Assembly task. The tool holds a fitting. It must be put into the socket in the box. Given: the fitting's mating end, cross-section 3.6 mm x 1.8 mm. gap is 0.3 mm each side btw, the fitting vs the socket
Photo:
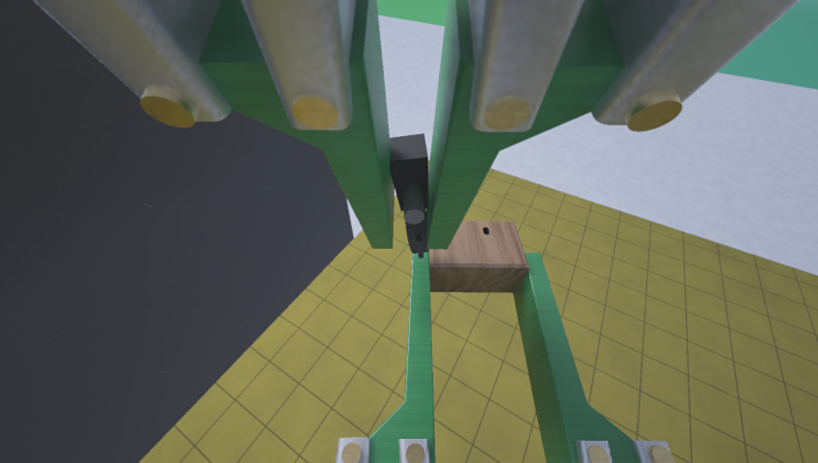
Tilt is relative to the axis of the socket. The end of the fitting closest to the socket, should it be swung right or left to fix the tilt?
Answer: It should be swung left.
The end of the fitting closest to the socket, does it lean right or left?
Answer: It leans right.
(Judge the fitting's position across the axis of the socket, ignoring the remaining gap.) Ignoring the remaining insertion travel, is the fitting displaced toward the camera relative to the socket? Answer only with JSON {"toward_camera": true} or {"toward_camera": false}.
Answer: {"toward_camera": true}
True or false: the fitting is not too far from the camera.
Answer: True
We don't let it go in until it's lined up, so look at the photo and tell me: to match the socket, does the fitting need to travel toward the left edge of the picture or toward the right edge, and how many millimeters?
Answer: Toward the right edge, 20.7 mm
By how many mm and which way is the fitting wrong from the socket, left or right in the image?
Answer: 20.7 mm left
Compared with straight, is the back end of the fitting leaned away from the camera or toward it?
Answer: Toward the camera
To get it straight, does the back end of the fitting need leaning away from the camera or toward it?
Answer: Away from the camera
